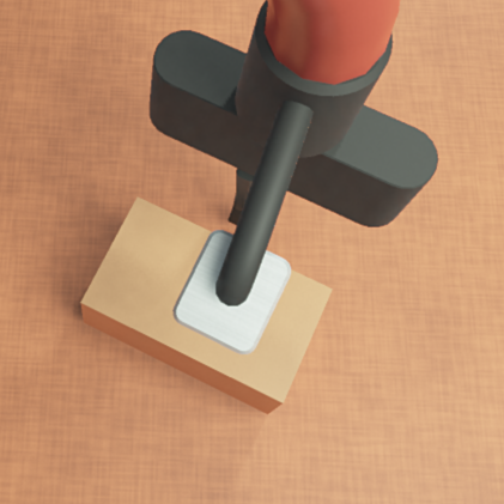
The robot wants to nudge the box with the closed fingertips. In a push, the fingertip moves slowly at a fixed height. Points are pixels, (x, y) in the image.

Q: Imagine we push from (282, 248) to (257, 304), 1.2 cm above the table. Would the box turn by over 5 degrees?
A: Yes.
